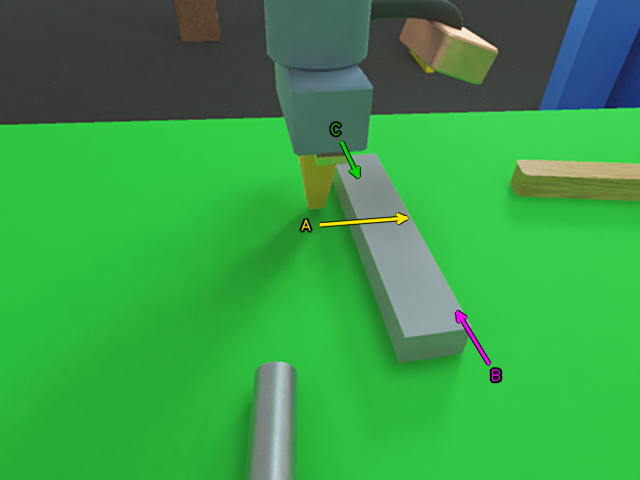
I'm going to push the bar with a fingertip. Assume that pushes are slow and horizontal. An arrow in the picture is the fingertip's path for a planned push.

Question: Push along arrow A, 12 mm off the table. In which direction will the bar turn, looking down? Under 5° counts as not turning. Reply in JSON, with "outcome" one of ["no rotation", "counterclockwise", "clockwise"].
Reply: {"outcome": "clockwise"}

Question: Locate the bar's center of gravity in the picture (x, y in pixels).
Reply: (385, 235)
